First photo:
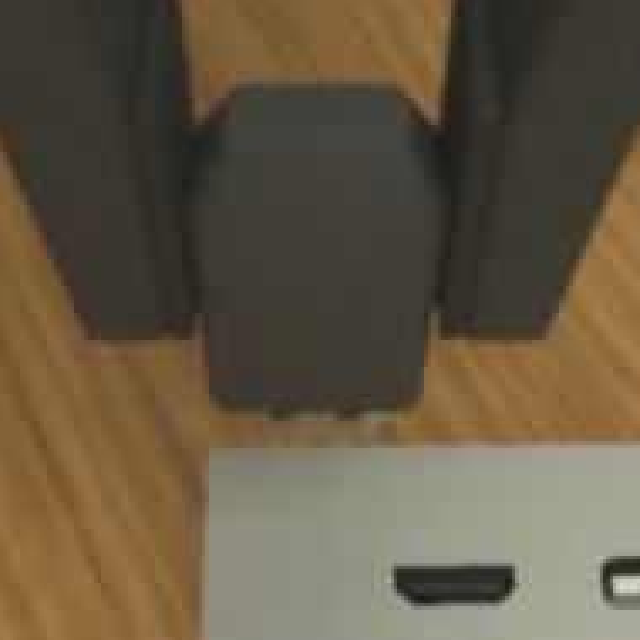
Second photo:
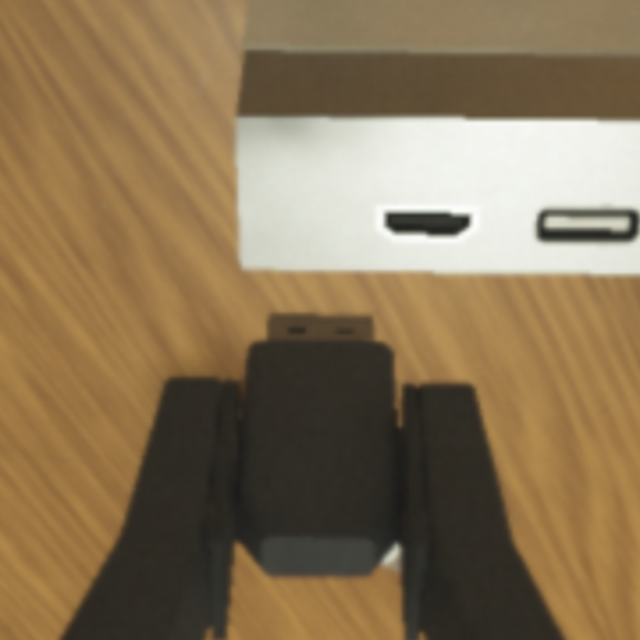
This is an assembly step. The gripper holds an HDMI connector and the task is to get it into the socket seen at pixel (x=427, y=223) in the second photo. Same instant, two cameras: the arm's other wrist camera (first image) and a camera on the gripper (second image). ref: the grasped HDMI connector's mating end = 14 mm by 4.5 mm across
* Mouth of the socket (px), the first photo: (455, 585)
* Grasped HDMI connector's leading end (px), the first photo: (315, 415)
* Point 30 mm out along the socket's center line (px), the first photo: (483, 479)
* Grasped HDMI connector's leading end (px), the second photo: (320, 326)
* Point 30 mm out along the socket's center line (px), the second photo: (437, 333)
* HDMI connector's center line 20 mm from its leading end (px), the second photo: (319, 420)
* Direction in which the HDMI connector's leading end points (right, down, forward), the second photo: [-0.01, -0.61, 0.79]
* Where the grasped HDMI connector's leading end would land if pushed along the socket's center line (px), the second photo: (323, 196)
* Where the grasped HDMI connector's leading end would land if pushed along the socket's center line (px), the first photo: (315, 549)
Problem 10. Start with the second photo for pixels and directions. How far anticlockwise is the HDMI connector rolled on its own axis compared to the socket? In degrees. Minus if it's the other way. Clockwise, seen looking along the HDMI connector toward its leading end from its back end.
-0.7
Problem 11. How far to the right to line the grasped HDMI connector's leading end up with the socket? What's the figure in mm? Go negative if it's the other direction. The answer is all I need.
16
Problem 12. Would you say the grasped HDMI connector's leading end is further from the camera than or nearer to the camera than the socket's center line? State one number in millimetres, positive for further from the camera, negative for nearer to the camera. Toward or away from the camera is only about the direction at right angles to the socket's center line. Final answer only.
-6
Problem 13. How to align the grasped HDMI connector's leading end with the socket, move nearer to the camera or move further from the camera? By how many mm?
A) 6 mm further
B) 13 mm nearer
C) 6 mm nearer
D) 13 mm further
A
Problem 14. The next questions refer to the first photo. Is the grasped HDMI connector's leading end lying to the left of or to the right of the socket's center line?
Left
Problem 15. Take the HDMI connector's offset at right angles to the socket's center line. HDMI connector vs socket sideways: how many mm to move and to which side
17 mm, right
